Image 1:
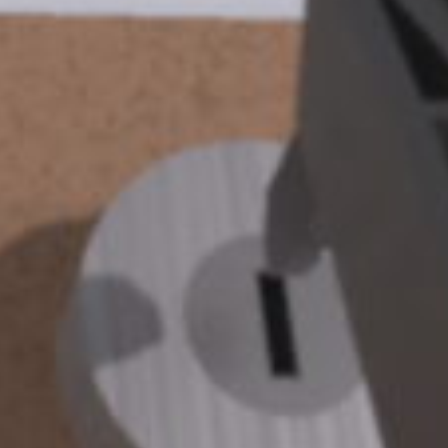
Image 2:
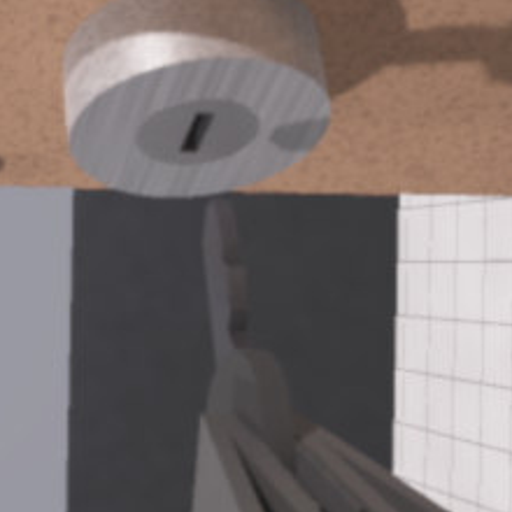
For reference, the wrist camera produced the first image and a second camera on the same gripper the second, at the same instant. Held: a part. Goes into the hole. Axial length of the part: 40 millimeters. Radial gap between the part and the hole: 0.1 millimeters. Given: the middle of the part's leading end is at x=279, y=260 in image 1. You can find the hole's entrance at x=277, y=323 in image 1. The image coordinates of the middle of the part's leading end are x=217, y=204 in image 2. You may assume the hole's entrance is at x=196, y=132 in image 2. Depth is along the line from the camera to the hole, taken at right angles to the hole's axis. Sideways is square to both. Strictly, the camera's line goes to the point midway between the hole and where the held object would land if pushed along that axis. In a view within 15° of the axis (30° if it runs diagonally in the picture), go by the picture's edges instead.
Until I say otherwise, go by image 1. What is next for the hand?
Move the part 0.21 cm right. Then guide it straight in.
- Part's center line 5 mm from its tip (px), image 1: x=294, y=230
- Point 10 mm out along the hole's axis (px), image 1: x=308, y=271
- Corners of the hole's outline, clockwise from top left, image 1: x=254, y=270, x=284, y=270, x=300, y=379, x=270, y=378
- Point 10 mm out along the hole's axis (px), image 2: x=206, y=206
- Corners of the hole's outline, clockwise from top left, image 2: x=196, y=112, x=215, y=112, x=197, y=152, x=178, y=151
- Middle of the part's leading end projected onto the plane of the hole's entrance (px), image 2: x=209, y=138
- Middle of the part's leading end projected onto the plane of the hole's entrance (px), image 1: x=252, y=308
